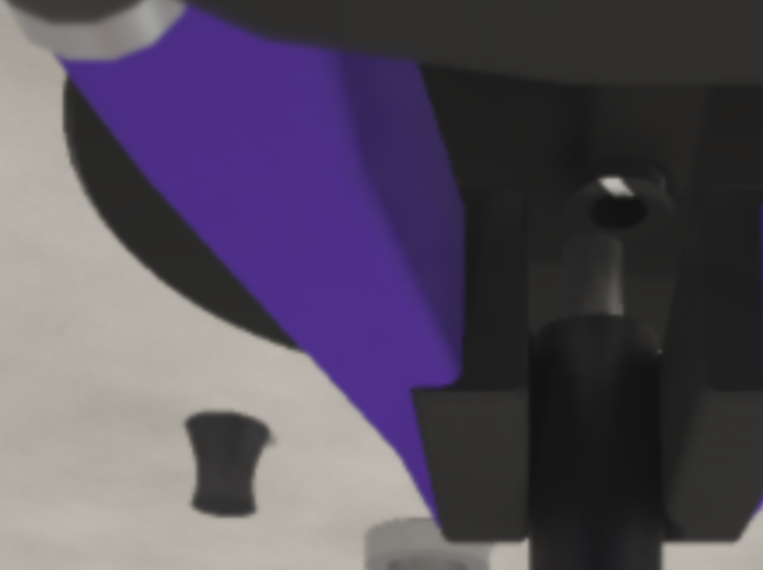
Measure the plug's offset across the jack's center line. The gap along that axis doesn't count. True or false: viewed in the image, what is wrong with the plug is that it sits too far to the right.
False
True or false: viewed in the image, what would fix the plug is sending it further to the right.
True
